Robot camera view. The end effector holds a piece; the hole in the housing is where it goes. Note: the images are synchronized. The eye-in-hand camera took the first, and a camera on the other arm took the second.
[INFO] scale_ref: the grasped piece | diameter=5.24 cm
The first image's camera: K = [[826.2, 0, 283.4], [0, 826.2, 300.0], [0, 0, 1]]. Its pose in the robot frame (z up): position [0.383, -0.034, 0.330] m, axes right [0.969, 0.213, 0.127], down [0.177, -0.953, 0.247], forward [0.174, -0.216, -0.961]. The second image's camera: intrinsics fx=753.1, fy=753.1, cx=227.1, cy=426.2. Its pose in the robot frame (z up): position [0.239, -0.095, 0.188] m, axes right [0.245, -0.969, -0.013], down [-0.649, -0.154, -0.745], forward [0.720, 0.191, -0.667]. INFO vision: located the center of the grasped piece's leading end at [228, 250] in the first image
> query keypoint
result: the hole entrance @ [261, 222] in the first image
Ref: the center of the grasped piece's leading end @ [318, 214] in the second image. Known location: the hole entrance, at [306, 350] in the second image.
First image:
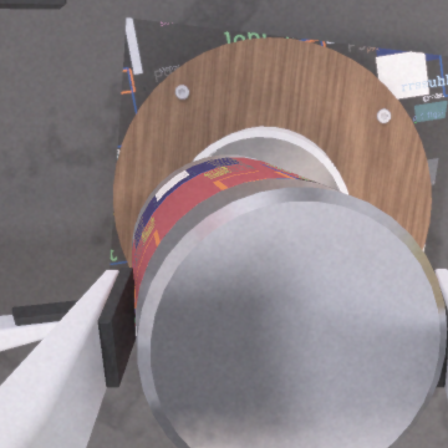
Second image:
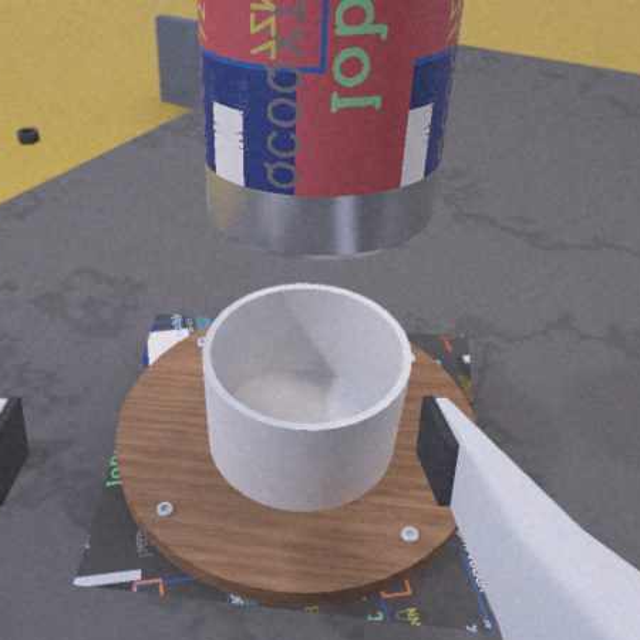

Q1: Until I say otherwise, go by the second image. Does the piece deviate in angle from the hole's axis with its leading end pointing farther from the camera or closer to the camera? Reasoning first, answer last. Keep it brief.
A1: Leading end at [318, 214]
30 mm back along its center line: [324, 78]
If it were straight, that would be at [327, 89]
The difference has a component of 13.4 px farther from the camera
At about 2.26 px/mm, that's 13.4 / 2.26 = 5.9 mm
Its rear end leans asin(5.9 / 30) = 11° that way, so its leading end points closer to the camera
Answer: Closer

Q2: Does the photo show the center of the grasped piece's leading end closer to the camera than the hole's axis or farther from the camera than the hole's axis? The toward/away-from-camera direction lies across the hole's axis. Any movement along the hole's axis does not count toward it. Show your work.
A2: Leading end at [318, 214], hole at [306, 350]
Gap along the axis ≈ 51.7 mm
Pushed straight in, it lands at [308, 368]
Its miss has a component of 17.4 px closer to the camera
Scale that way ≈ 2.42 px/mm
Offset = 17.4 / 2.42 = 7.2 mm
Answer: Closer

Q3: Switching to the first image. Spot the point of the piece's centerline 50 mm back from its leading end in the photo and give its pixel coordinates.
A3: [255, 288]

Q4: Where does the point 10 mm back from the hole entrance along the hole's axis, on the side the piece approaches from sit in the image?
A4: [260, 227]

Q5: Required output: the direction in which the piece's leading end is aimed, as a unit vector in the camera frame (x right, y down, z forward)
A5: [-0.19, -0.22, 0.96]

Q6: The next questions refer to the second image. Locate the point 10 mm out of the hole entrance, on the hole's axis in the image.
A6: [307, 325]

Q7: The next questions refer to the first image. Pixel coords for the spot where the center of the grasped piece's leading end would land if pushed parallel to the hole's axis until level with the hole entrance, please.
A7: [240, 223]

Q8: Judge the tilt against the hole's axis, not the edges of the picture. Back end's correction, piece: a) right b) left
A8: b
